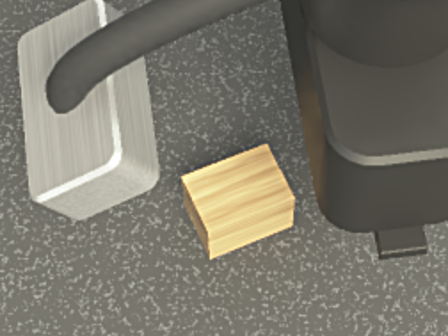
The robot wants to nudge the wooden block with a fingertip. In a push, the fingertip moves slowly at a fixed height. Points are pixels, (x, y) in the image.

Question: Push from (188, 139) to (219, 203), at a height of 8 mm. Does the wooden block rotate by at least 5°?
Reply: Yes
